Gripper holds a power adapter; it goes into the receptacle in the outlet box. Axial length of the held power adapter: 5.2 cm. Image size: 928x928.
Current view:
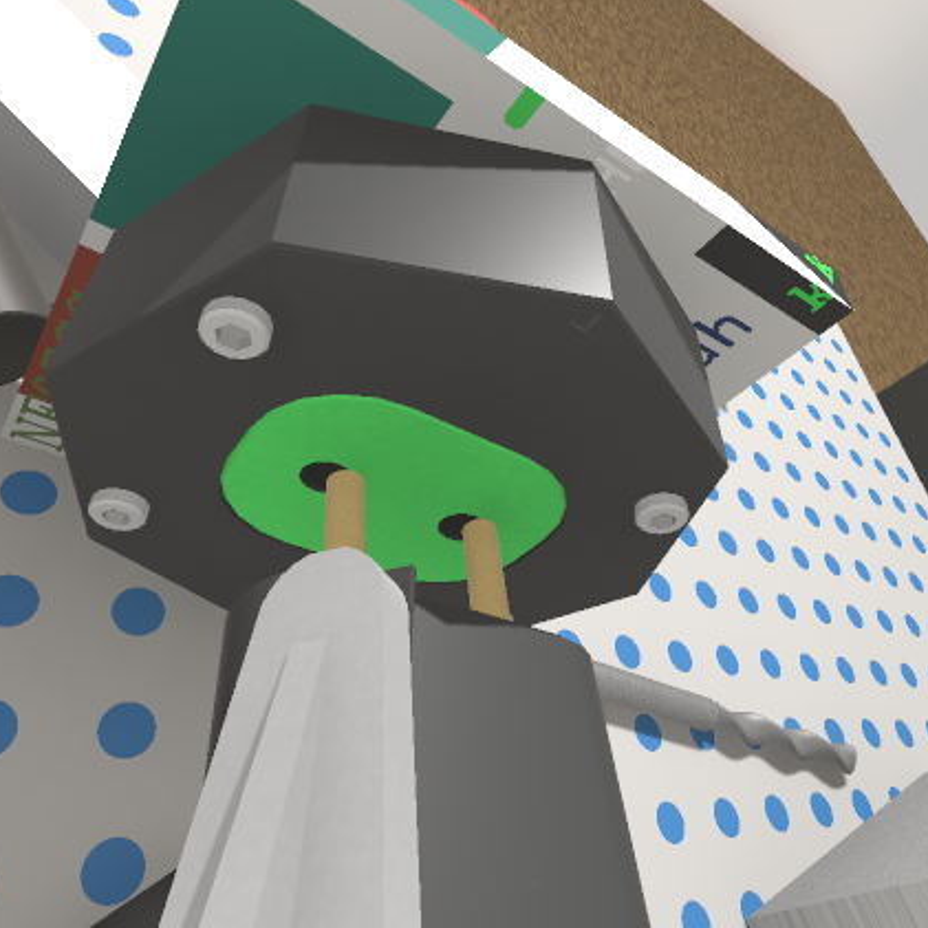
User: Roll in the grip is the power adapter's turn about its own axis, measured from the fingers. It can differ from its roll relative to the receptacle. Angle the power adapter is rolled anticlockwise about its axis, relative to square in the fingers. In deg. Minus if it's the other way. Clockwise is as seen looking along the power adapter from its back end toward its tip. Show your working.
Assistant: Across its tip, its midline runs from [329, 473] to [492, 531]
Square in the fingers, that would run from [370, 446] to [453, 553]
So it's rolled about 32° anticlockwise
Final answer: 32

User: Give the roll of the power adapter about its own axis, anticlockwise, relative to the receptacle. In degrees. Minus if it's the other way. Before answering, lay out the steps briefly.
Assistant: Across its tip, its midline runs from [329, 473] to [492, 531]
Matched to the receptacle, that would run from [327, 475] to [493, 529]
So it's rolled about 2° clockwise
Final answer: -2

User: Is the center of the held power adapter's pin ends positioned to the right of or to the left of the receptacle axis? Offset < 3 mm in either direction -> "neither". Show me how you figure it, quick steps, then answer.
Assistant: Tip at [415, 504], receptacle at [397, 503]
Gap along the axis ≈ 0.8 mm
Pushed straight in, it lands at [415, 498]
Its miss has a component of 18.0 px to the right
Scale that way ≈ 8.26 px/mm
Offset = 18.0 / 8.26 = 2.2 mm
Final answer: neither

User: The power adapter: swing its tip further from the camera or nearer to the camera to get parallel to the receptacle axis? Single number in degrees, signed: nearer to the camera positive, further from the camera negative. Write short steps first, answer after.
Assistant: If it were straight, the power adapter would be seen about 56° from end-on
It's seen about 51° from end-on
Its back end leans 56 - 51 = 5° nearer to the camera, so its tip points further from the camera
Final answer: 5

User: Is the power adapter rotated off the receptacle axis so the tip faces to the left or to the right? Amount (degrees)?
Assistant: left, 6°

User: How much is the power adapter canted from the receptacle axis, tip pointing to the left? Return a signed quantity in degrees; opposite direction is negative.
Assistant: 6

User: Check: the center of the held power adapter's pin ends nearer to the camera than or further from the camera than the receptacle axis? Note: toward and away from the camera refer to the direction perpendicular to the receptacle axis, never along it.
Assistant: nearer

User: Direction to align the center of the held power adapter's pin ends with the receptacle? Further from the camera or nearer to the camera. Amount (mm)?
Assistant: further, 1.3 mm

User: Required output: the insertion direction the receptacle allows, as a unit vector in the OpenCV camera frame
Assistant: [-0.02, -0.75, 0.66]

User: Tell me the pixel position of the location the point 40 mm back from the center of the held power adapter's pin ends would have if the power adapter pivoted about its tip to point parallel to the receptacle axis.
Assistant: [388, 880]
